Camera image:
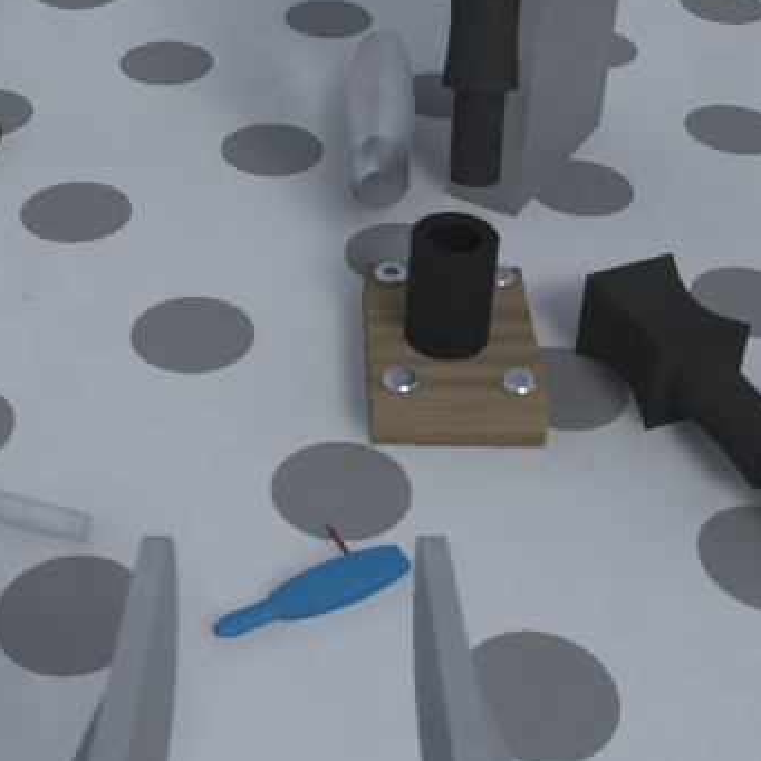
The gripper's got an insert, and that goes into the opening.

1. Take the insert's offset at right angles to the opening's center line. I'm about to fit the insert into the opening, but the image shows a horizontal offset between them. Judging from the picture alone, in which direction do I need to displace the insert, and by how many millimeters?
Left, 2.6 mm.
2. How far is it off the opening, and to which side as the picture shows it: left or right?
2.6 mm to the right
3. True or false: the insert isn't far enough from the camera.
False
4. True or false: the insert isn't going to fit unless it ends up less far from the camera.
True
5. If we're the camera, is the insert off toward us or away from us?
away from us
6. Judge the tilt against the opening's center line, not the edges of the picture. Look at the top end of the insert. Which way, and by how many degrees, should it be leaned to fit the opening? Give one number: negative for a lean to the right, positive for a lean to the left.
-2°
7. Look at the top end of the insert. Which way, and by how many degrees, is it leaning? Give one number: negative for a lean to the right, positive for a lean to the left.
+2°
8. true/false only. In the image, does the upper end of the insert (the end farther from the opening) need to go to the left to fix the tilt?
false
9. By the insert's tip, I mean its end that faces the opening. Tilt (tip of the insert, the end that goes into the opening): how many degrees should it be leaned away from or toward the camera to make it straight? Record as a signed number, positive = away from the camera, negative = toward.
15°
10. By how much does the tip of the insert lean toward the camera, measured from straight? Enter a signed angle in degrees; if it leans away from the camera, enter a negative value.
15°
